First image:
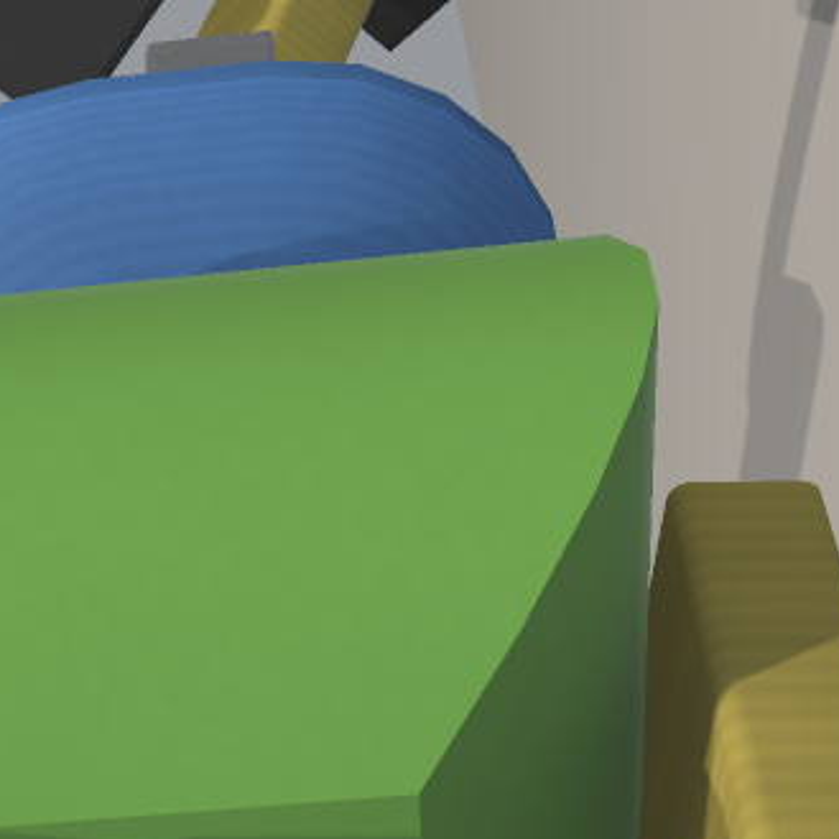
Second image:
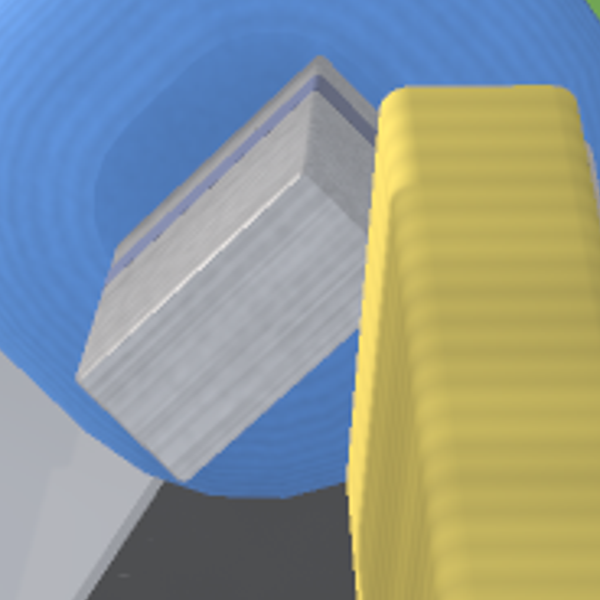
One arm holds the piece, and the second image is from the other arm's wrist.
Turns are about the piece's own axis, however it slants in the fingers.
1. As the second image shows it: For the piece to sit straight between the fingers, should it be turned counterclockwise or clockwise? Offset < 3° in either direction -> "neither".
Counterclockwise
